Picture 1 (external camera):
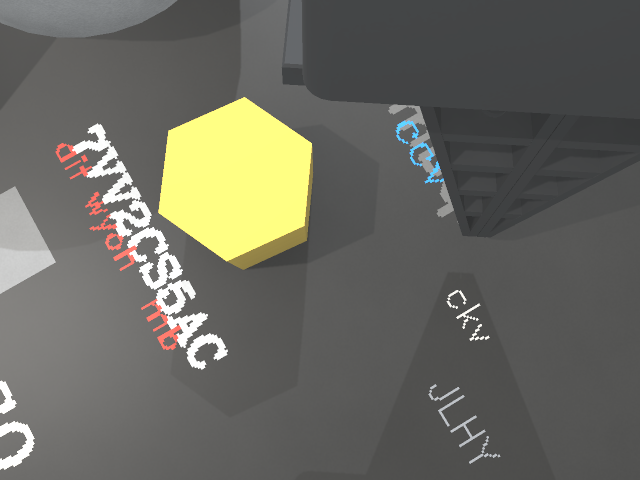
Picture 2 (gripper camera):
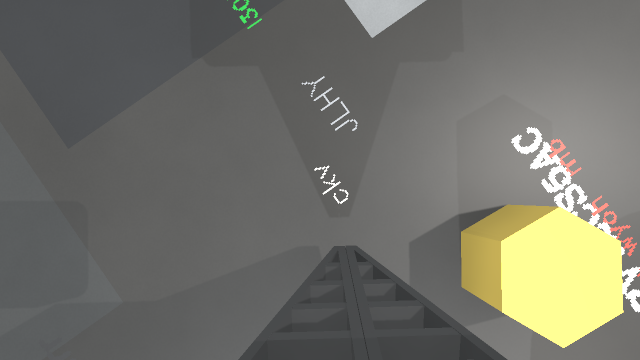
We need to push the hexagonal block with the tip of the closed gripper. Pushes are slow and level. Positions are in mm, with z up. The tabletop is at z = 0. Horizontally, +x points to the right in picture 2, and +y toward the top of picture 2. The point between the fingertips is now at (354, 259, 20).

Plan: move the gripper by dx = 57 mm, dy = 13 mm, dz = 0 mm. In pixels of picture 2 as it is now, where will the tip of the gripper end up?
(495, 228)

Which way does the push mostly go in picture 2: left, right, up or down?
right

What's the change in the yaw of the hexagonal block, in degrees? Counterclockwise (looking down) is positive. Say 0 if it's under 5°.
-8

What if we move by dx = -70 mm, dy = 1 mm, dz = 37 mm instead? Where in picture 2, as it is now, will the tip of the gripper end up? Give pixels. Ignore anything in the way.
(104, 284)

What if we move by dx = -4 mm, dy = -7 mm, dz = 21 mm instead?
(337, 296)
